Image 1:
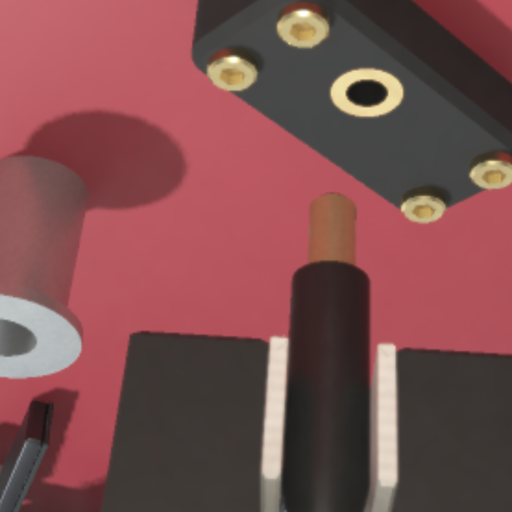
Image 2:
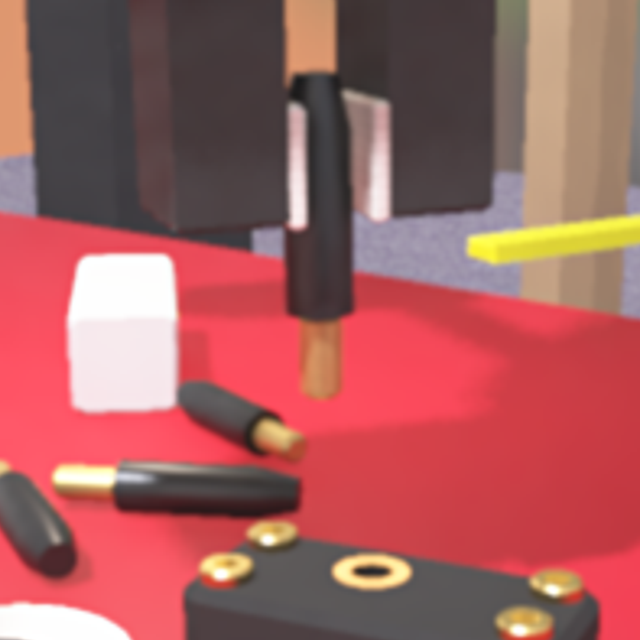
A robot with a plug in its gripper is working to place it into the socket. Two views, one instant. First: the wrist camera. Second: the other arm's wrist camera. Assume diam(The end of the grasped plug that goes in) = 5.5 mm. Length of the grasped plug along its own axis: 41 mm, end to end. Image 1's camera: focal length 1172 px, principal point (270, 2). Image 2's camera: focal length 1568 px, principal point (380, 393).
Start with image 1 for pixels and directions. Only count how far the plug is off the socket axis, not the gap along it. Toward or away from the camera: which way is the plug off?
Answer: Toward the camera
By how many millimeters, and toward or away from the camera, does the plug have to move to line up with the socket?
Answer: 6.2 mm away from the camera.
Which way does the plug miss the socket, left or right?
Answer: left
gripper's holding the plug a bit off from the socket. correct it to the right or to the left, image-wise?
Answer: to the right
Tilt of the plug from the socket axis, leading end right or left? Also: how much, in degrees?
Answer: right, 1°
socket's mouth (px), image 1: (366, 93)
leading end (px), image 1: (333, 202)
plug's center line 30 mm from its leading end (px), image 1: (326, 446)
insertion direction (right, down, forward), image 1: [0.04, -0.70, 0.71]
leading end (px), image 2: (321, 395)
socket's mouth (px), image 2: (371, 571)
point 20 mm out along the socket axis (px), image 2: (372, 424)
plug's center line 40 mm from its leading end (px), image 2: (314, 78)
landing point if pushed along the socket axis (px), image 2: (322, 560)
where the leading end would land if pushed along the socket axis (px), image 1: (334, 62)
